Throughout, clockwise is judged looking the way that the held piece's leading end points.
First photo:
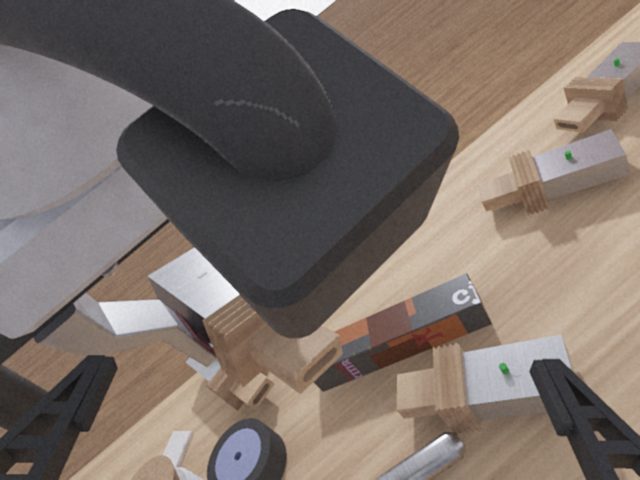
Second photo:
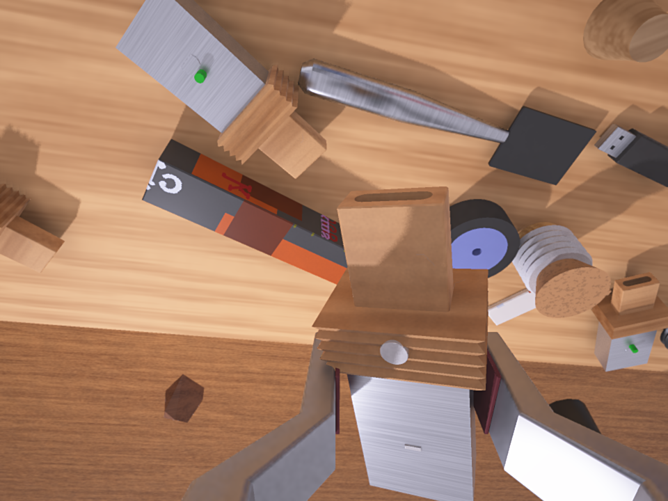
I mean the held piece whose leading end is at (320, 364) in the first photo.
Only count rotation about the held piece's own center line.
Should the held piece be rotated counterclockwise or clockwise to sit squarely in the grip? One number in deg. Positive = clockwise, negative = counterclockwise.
+19
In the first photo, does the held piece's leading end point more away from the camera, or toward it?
toward
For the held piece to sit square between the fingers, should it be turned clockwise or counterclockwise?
clockwise
